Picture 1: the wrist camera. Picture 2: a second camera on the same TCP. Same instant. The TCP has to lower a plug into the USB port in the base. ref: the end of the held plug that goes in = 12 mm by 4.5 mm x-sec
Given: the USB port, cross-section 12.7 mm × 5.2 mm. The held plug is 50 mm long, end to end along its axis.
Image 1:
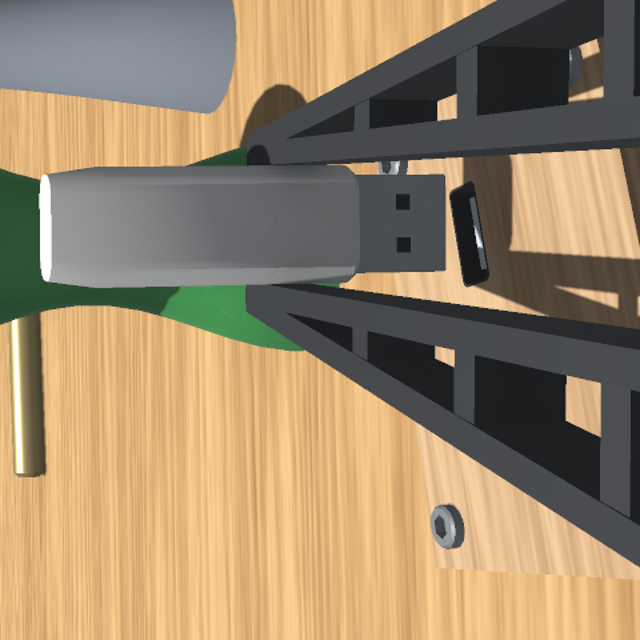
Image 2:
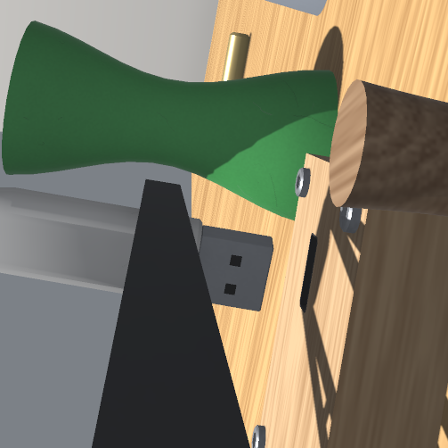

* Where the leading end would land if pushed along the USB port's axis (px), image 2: (316, 282)
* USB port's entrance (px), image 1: (468, 234)
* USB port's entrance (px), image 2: (308, 272)
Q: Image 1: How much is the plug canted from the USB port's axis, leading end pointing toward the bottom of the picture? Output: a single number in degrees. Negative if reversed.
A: -1
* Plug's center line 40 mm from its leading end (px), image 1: (125, 226)
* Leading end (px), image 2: (266, 274)
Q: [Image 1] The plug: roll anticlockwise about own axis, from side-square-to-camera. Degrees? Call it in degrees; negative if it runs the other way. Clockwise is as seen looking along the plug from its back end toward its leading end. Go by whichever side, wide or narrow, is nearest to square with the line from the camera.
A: -2
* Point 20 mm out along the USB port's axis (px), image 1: (326, 235)
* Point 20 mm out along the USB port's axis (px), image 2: (196, 254)
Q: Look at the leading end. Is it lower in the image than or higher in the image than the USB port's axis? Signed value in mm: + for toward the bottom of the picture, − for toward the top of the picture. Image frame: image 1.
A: -1.5
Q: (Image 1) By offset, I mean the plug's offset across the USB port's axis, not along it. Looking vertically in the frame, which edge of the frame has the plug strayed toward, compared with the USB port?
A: The top edge
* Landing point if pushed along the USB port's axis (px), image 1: (499, 222)
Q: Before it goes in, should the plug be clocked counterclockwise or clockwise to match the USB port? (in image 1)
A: counterclockwise
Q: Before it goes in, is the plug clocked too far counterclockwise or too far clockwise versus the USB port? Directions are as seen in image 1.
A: clockwise
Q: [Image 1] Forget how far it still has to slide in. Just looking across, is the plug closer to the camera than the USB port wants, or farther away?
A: closer
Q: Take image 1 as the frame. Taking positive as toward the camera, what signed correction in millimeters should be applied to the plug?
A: -6.5 mm
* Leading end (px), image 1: (437, 222)
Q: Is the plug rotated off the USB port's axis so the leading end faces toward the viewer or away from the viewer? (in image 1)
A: Toward
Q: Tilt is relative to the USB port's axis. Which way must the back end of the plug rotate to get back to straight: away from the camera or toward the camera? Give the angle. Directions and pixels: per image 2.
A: Toward the camera, 2°
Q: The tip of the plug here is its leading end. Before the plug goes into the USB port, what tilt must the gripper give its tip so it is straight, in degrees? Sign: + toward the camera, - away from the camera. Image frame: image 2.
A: -2°
